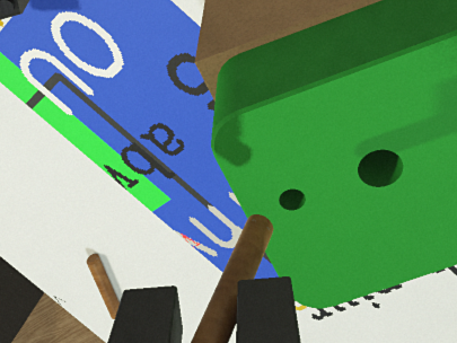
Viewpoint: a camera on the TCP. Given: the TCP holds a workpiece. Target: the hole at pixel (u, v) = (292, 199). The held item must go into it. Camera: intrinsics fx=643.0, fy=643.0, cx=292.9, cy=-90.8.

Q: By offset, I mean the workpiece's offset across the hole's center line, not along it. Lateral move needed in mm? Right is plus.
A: 6.6 mm
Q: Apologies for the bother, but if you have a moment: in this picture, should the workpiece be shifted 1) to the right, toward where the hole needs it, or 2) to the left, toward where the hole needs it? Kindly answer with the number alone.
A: 1
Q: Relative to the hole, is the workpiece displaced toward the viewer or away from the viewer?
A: Toward the viewer
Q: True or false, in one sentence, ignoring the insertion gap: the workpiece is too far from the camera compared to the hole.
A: False, it is not too far from the camera.
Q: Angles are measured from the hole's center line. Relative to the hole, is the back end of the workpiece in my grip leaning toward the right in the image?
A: No
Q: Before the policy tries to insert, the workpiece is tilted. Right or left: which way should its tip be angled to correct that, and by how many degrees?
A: Left, 18.8 degrees
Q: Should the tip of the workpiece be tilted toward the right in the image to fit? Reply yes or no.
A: no
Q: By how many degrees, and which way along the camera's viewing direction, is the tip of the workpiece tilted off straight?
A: 2.0° away from the camera
